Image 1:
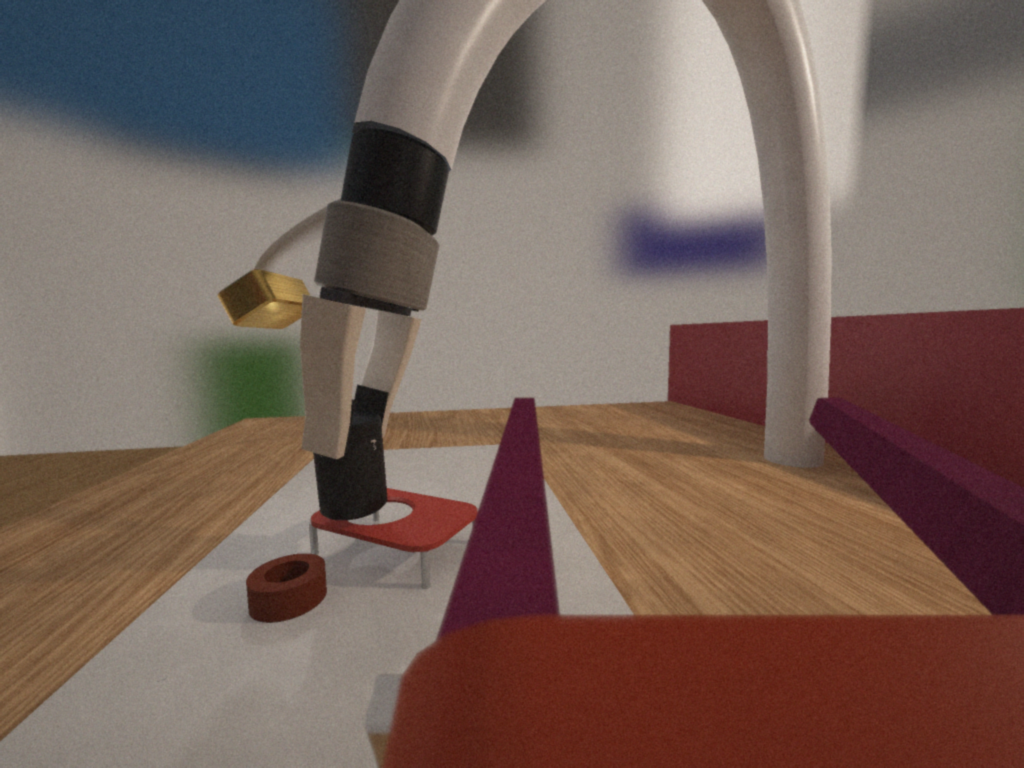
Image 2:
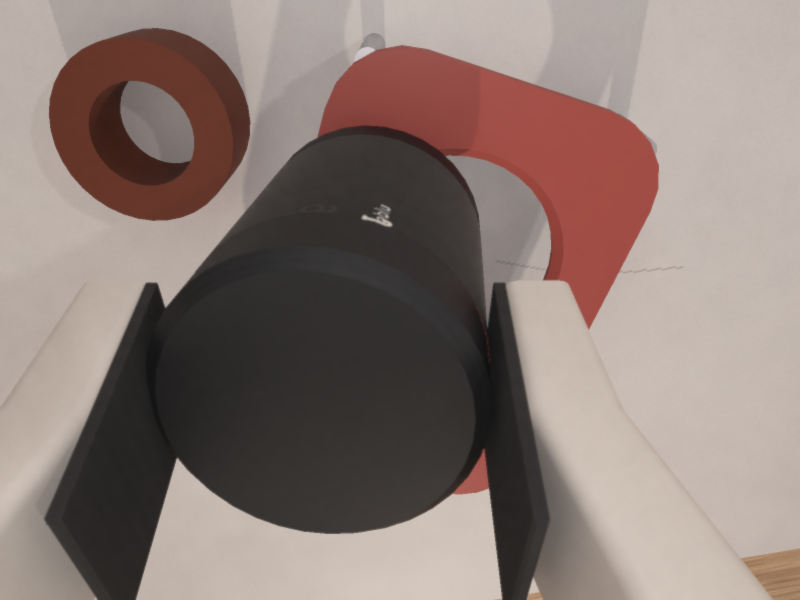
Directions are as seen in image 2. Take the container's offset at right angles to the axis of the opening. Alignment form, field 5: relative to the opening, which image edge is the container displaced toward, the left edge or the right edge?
Left edge
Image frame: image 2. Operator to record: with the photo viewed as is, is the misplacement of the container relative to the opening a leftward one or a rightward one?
Leftward
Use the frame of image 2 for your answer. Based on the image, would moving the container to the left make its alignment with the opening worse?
Yes
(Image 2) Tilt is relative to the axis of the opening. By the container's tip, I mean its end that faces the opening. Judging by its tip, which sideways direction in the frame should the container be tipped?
Left
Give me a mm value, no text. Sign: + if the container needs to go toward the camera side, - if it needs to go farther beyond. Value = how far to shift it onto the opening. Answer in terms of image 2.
-9.7
